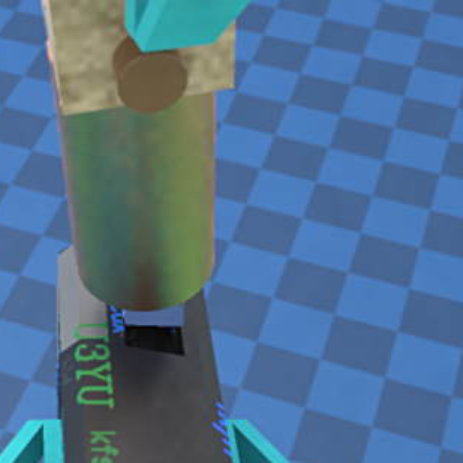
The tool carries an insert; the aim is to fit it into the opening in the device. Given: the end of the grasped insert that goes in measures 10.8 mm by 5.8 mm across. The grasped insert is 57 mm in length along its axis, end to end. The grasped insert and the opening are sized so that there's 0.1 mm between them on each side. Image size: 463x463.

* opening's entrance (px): [151, 320]
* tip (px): [147, 294]
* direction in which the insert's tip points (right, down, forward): [0.11, 0.60, 0.79]
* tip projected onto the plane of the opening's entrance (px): [145, 309]
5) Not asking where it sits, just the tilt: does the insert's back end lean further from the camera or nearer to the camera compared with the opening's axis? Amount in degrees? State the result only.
7° nearer
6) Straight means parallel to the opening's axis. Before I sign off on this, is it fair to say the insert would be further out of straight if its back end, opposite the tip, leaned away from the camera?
No
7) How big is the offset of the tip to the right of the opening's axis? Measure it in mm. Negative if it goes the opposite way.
-0.8
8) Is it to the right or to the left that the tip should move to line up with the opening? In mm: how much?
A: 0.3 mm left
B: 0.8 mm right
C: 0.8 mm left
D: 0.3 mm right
B
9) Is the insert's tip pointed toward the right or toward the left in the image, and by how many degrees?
Toward the right, 6°
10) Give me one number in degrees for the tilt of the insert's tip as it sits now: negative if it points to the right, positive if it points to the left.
-6°
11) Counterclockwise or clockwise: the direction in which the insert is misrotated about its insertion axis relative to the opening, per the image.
counterclockwise
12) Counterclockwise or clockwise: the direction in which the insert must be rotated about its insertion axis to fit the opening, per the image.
clockwise
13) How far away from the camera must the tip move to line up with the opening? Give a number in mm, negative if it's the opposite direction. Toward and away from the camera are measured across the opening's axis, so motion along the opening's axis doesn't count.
-1.7
